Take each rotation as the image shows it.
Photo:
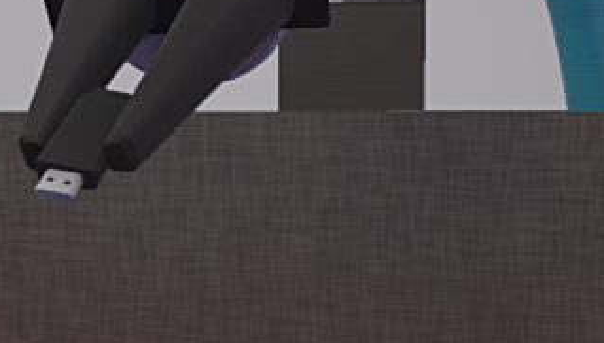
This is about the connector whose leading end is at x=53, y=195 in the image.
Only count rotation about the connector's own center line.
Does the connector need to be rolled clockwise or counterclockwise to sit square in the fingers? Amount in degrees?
counterclockwise, 12 degrees
